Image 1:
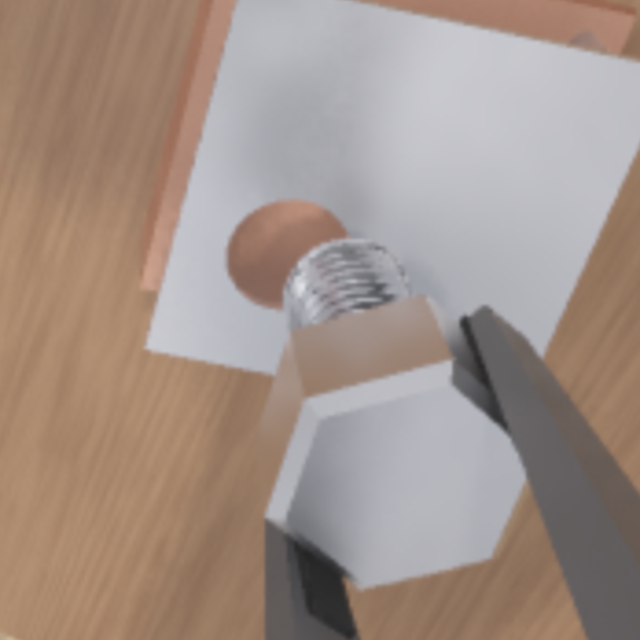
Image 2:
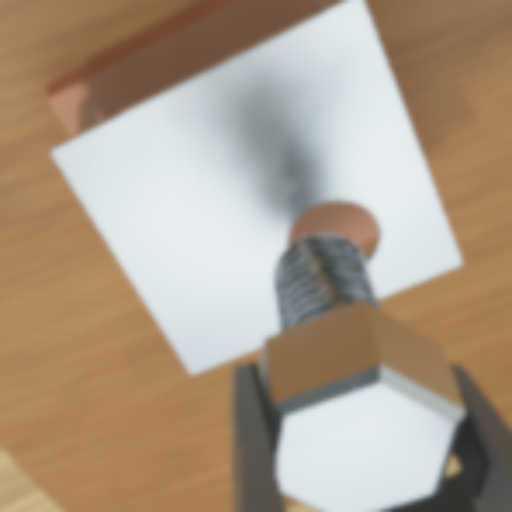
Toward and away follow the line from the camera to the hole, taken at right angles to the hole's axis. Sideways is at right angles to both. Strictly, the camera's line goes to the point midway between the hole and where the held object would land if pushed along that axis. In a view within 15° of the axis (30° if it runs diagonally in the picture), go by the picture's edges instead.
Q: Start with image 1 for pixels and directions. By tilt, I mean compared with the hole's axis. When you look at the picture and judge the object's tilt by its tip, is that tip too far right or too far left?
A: The tip is too far left.
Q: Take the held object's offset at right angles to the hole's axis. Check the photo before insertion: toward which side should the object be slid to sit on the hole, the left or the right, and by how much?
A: The left, 7.8 mm
